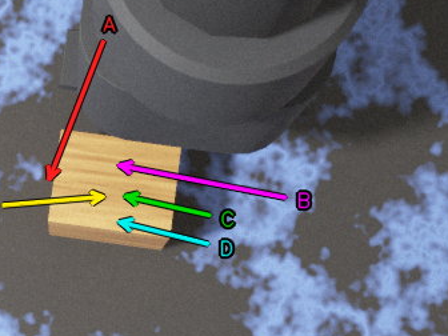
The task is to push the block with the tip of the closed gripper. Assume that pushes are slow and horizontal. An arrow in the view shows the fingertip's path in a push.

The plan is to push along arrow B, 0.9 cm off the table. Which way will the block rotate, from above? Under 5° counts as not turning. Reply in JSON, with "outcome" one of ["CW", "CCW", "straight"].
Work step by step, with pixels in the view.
The push goes from (284, 197) to (120, 165).
In the view, it goes mostly left.
The center of mass is at (112, 191). Projected to the push's height, it's at (111, 196).
The push's line passes above the center of mass.
Pushing left, above the center of mass, turns it counterclockwise.
Answer: {"outcome": "CCW"}
